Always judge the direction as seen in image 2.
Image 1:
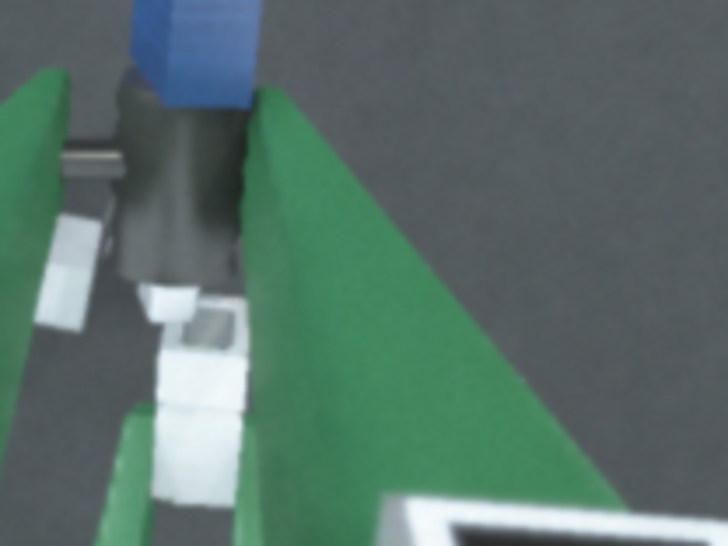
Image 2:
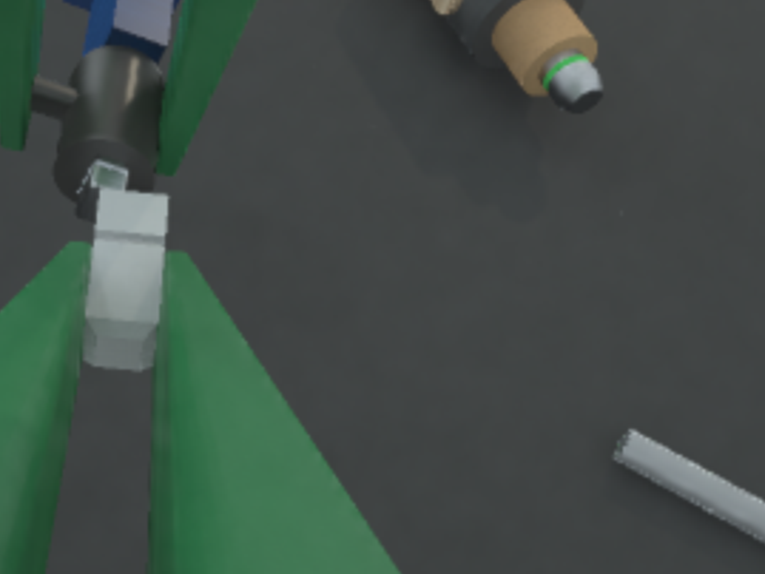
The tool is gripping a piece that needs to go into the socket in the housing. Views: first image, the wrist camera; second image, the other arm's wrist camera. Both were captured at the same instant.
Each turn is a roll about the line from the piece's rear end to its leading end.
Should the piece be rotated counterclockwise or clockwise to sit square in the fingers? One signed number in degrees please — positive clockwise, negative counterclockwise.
-13.0
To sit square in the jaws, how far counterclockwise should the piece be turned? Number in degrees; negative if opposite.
13.0
